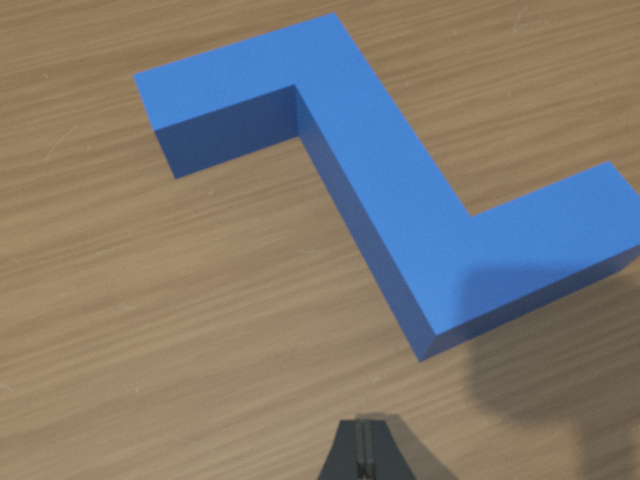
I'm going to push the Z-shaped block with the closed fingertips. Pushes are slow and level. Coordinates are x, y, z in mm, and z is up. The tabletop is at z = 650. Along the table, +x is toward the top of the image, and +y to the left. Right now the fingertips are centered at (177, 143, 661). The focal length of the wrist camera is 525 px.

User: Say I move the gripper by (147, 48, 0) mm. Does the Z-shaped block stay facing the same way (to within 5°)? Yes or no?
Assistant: No
